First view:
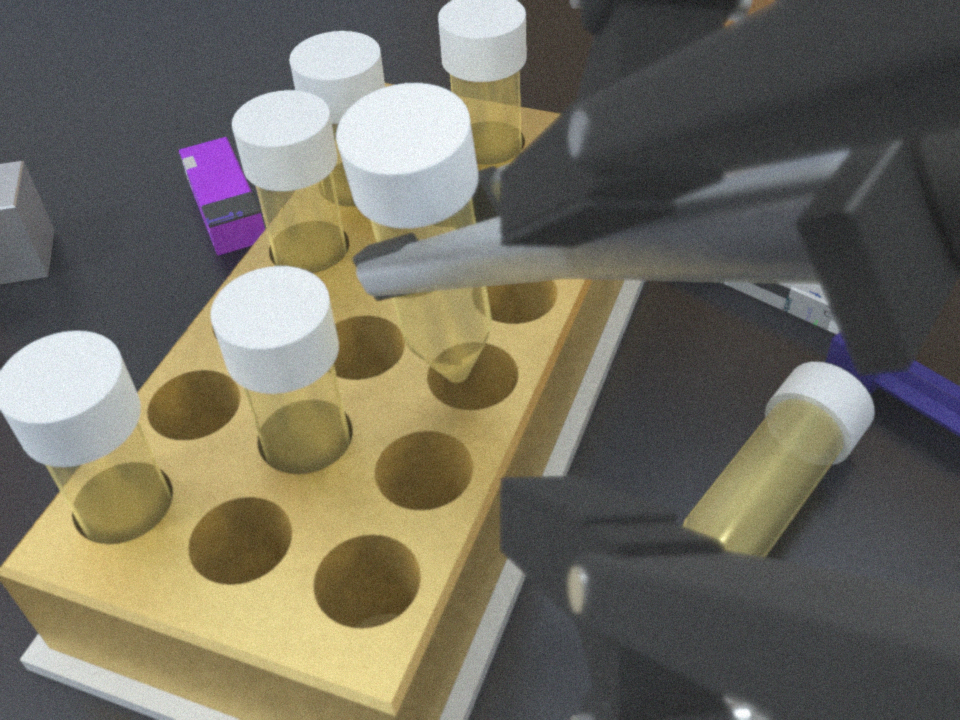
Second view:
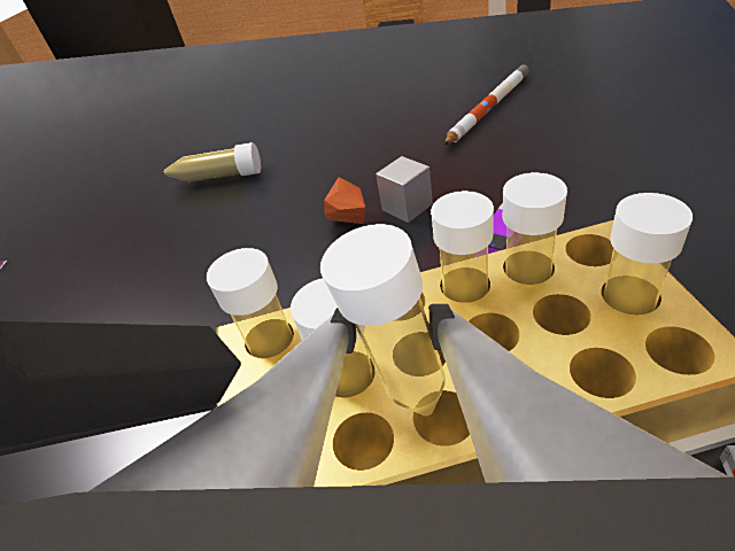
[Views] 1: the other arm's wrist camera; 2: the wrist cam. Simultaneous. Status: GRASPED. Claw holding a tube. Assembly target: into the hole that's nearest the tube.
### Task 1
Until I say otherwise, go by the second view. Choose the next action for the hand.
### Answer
Swing the tube's tail end 7.3° right, pivoting on its lower end. Shift the tube 6.1 mm right. Then push it straight in.
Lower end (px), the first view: (457, 373)
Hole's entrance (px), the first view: (472, 375)
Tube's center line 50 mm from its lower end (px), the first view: (426, 234)
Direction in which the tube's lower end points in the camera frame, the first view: [0.11, 0.59, 0.80]
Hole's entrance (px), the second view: (444, 417)
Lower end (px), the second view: (426, 409)
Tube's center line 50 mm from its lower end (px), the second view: (392, 324)
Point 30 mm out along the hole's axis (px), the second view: (438, 369)
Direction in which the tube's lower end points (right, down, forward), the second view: [0.28, 0.69, 0.66]
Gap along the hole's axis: 6.2 mm
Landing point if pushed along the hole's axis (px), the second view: (427, 418)
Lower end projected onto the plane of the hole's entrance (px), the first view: (459, 390)
